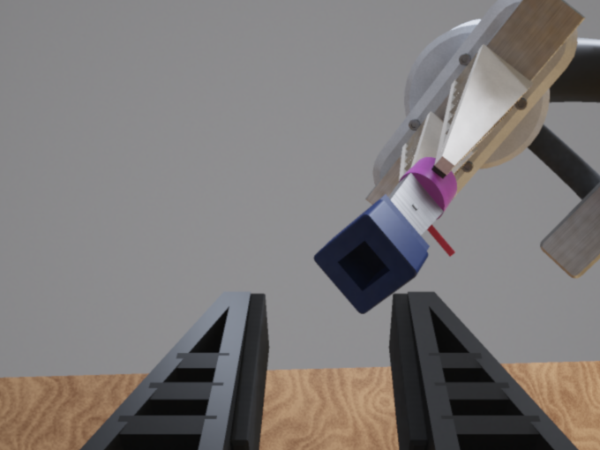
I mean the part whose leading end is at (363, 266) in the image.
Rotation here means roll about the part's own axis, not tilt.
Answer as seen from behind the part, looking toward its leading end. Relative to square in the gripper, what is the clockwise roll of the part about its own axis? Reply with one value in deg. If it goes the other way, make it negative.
-11
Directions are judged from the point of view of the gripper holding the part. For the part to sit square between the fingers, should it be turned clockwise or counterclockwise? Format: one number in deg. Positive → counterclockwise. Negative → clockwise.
-11
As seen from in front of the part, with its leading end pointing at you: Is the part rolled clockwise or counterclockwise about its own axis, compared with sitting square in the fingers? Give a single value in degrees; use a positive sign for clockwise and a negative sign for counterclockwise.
11
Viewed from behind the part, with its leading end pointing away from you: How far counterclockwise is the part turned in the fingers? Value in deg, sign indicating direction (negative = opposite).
11
